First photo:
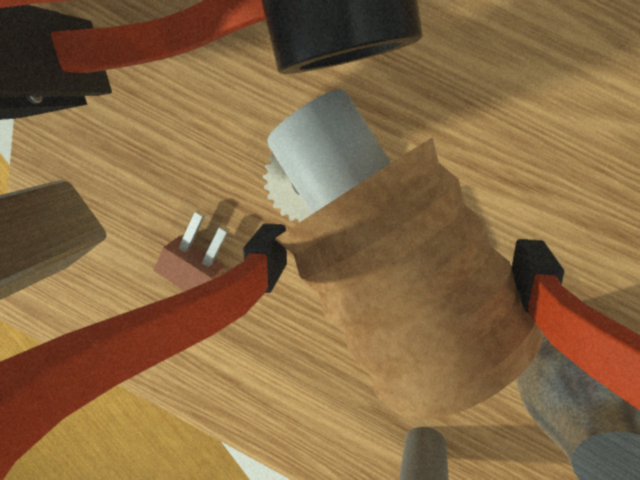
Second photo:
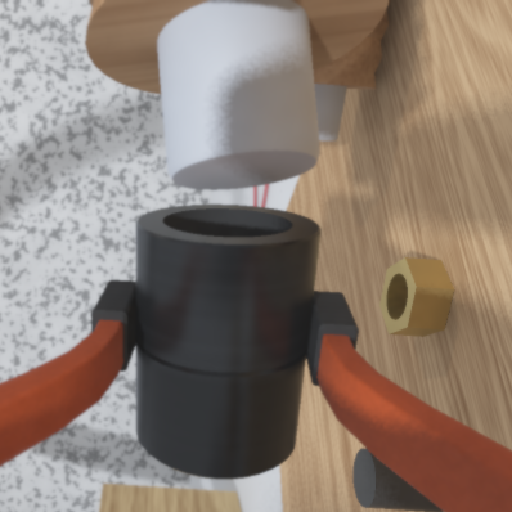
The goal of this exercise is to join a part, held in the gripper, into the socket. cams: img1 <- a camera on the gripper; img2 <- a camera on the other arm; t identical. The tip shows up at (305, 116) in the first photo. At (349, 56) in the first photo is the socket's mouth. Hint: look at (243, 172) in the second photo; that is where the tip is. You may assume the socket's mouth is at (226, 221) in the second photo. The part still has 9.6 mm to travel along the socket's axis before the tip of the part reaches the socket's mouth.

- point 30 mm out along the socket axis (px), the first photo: (375, 197)
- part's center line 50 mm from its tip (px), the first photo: (425, 305)
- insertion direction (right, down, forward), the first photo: [-0.22, -0.94, -0.28]
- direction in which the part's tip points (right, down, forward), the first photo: [-0.54, -0.84, -0.05]
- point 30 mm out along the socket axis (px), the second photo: (238, 17)
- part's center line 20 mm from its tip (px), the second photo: (230, 30)
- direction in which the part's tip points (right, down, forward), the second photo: [0.08, 1.00, -0.03]
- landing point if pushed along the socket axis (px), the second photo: (238, 240)
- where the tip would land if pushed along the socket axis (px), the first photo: (295, 71)
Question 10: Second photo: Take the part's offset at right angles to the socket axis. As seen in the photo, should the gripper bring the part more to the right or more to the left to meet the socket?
It should bring it more to the left.
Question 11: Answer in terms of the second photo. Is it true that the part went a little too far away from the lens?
No
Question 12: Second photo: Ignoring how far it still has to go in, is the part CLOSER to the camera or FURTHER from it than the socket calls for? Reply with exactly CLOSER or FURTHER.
CLOSER
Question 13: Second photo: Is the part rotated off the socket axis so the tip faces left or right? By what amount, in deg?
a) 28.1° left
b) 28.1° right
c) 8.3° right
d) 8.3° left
c
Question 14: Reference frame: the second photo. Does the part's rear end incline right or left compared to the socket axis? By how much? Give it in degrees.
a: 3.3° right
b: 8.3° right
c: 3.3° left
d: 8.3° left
d
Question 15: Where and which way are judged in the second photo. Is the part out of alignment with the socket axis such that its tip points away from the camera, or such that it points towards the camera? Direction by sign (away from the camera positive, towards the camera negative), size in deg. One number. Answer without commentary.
-22.1
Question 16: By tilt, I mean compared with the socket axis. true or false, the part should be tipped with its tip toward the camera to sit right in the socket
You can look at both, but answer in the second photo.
false
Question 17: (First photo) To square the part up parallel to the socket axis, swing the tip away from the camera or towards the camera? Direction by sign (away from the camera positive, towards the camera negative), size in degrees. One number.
-11.3
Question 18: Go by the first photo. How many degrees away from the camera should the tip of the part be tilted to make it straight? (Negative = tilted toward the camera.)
-11.3°
